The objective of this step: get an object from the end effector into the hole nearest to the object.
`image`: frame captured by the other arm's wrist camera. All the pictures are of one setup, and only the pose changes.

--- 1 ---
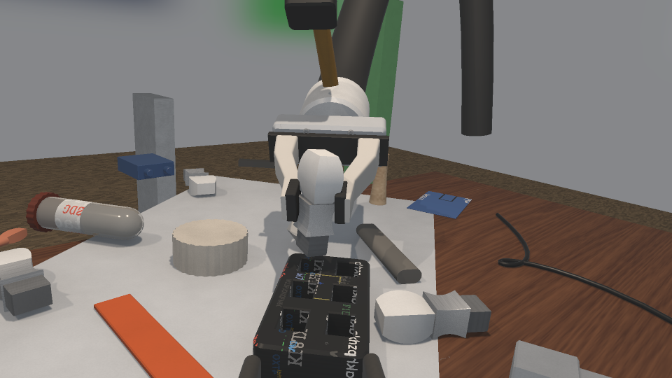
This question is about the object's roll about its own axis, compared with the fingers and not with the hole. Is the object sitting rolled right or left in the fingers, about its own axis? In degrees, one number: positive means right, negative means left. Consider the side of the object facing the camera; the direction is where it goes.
32

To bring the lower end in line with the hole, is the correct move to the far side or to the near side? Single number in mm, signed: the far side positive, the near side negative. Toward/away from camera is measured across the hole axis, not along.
2.2
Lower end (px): (310, 250)
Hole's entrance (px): (309, 264)
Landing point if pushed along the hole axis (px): (309, 266)
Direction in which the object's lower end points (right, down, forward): [-0.13, 0.95, 0.27]
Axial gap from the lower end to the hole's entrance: 11.5 mm

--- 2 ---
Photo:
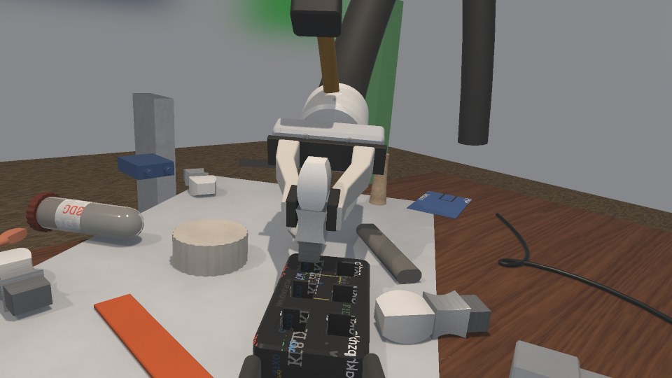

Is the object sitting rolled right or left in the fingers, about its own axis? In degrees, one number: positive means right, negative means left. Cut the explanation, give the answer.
0

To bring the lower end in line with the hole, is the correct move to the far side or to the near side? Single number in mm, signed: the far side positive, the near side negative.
0.0
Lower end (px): (310, 256)
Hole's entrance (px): (309, 264)
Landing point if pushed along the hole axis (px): (309, 264)
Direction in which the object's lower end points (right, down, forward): [-0.07, 0.96, 0.27]
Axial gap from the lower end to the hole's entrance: 6.1 mm
